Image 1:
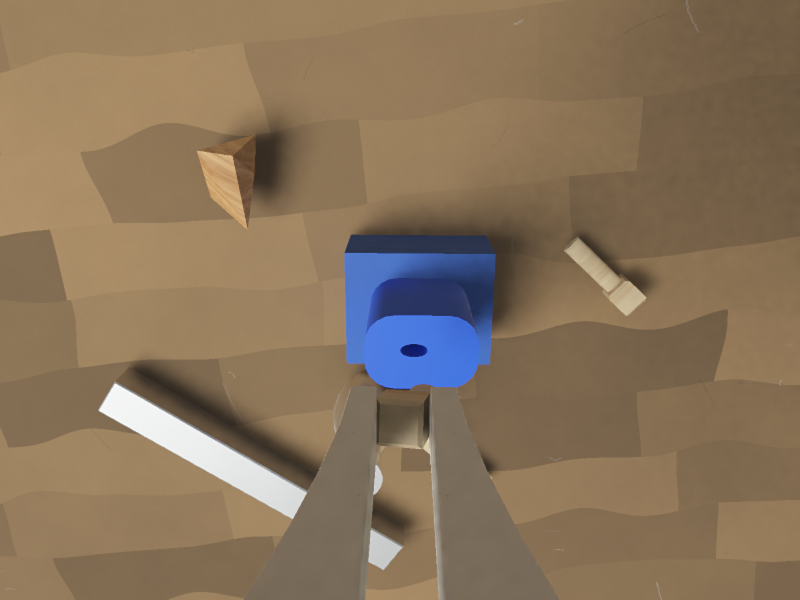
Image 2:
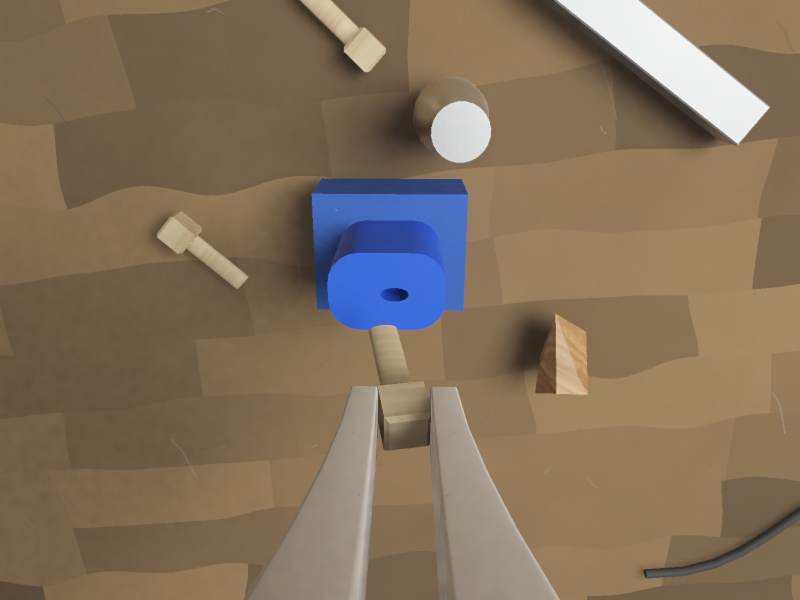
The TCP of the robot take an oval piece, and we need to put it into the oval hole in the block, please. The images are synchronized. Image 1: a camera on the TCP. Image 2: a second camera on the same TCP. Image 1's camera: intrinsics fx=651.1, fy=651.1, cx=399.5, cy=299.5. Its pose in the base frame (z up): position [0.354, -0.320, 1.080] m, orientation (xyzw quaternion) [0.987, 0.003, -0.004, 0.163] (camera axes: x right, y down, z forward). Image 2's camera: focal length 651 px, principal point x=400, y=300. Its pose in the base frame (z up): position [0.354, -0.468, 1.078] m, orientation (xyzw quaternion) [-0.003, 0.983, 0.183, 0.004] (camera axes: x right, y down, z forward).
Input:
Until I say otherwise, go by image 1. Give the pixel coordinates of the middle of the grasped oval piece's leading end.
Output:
x=424, y=390

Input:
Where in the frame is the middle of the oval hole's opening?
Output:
x=413, y=350

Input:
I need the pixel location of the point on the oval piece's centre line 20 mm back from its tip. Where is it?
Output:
x=411, y=407

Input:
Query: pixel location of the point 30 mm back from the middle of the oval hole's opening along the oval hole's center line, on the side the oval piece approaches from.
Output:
x=415, y=395

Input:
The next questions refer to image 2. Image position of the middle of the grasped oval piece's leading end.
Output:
x=382, y=330

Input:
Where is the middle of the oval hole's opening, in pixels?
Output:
x=394, y=294

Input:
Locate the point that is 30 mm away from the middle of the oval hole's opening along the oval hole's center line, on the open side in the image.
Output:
x=392, y=336

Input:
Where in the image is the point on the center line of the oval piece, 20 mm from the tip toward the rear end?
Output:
x=395, y=382

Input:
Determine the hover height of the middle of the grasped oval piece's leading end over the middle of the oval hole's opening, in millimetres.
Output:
27

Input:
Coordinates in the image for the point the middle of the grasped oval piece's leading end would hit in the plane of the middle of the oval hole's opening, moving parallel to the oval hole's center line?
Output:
x=385, y=294

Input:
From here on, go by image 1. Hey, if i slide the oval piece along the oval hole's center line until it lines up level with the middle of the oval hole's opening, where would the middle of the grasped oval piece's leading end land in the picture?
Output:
x=422, y=351

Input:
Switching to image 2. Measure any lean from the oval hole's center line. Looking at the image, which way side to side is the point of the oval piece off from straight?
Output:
Left

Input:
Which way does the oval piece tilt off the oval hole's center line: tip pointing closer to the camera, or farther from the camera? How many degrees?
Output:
14° closer

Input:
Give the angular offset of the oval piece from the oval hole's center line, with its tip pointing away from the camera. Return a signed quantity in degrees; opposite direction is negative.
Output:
-14

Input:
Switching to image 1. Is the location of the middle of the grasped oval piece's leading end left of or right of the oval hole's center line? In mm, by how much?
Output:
3 mm right
